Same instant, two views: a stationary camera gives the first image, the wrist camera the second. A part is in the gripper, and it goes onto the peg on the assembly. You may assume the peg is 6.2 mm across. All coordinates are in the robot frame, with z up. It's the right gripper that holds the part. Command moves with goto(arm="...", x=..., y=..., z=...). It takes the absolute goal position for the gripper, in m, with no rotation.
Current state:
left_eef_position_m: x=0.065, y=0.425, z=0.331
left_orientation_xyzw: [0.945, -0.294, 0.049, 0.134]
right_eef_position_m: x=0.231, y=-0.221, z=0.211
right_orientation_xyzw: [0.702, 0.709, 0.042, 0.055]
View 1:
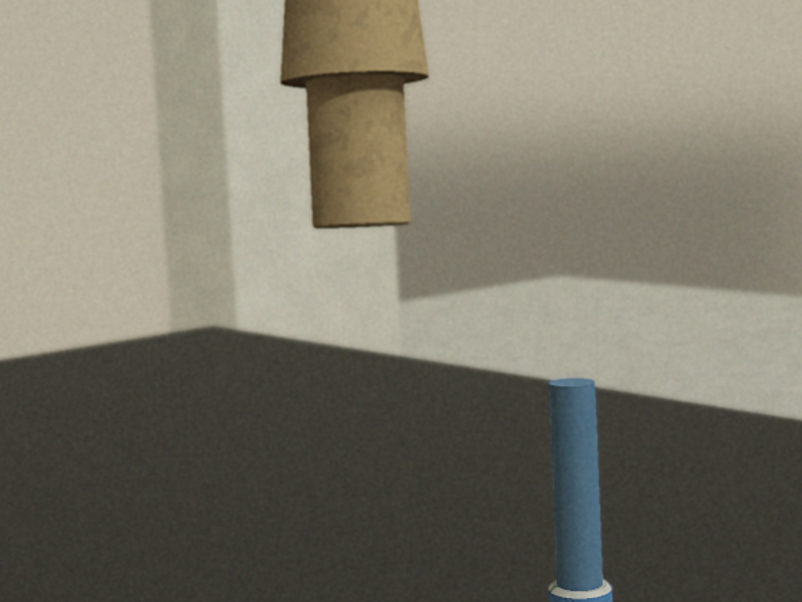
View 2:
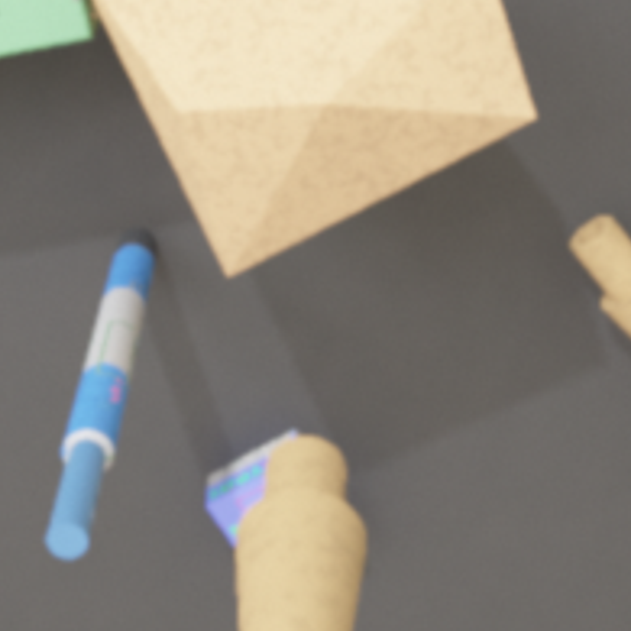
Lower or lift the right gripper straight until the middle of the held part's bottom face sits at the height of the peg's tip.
goto(arm="right", x=0.231, y=-0.221, z=0.185)
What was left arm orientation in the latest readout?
[0.945, -0.294, 0.049, 0.134]
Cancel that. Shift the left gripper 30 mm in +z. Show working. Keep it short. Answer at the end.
Now at x=0.065, y=0.425, z=0.331
Move by x=0.000, y=0.000, z=0.030
x: 0.065 + 0.000 = 0.065
y: 0.425 + 0.000 = 0.425
z: 0.331 + 0.030 = 0.361
Answer: goto(arm="left", x=0.065, y=0.425, z=0.361)
